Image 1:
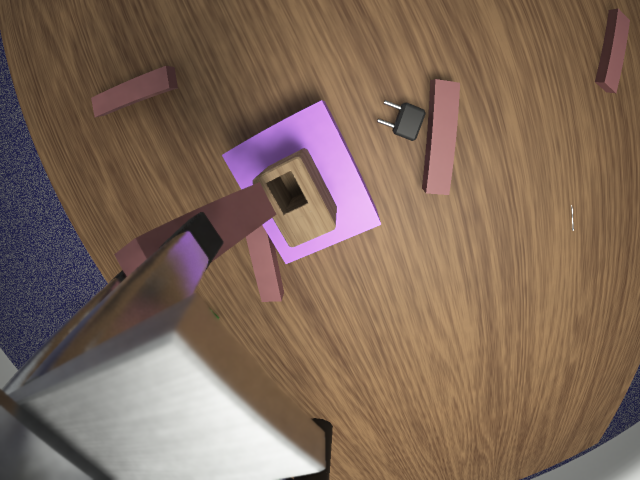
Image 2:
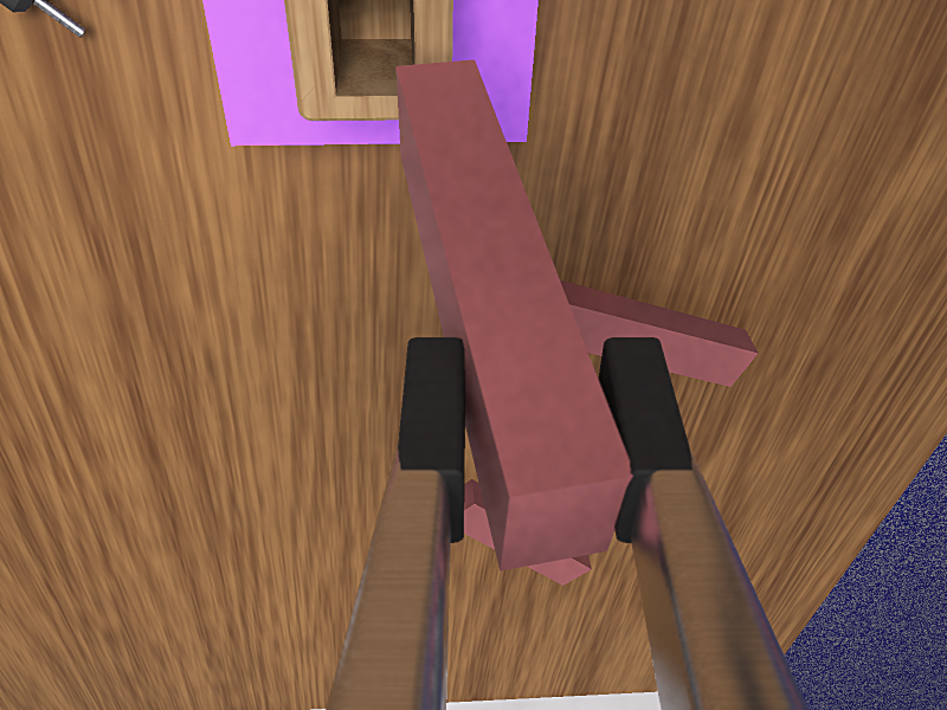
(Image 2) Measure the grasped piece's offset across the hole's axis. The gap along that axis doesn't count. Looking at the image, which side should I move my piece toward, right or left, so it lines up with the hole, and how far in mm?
Left, 14.6 mm
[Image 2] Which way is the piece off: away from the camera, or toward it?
away
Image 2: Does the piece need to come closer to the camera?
Yes.
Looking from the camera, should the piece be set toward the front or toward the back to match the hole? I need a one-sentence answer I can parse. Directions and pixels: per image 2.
It should be set toward the front.
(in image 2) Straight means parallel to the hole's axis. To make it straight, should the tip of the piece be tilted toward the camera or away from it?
The tip should be tilted 9° away from the camera.
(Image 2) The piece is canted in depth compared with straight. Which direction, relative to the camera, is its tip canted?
Toward the camera
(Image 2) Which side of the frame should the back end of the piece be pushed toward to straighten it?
Left
